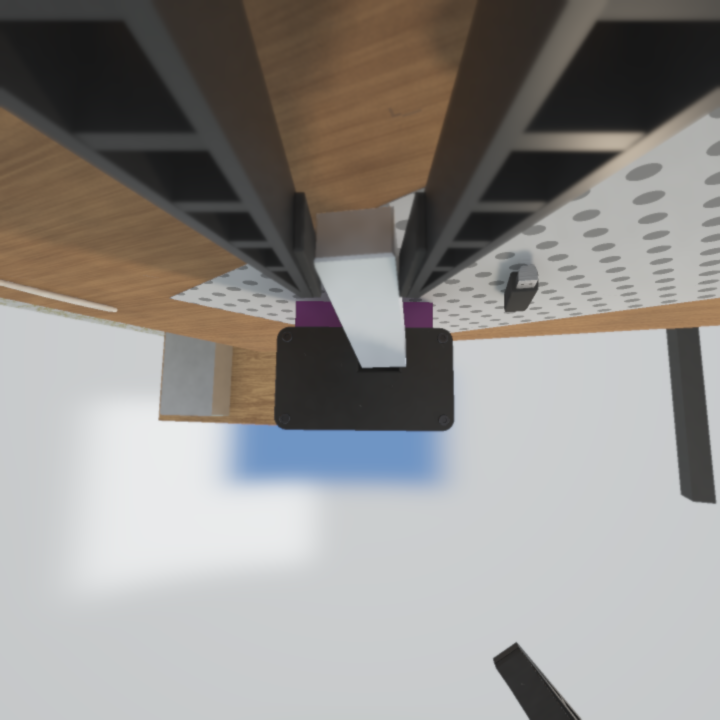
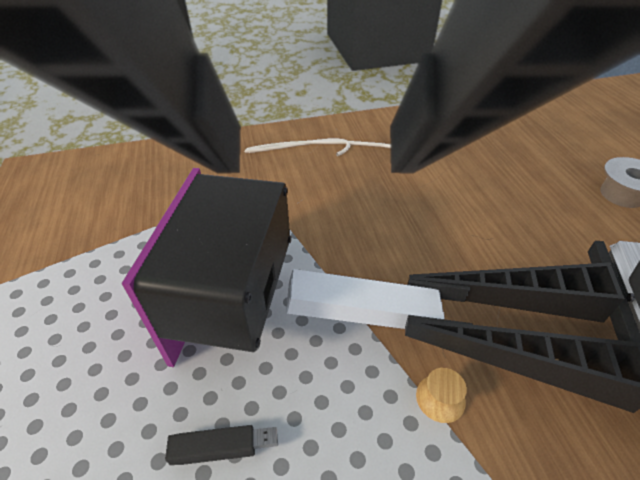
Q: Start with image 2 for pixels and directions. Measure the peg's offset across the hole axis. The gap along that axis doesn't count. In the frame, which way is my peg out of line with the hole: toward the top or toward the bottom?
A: bottom
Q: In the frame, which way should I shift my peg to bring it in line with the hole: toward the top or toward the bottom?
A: top
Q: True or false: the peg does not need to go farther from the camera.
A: False
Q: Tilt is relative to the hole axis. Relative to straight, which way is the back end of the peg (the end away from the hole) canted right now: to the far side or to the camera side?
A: Far side
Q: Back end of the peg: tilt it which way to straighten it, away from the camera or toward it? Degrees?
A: Toward the camera, 14.6°
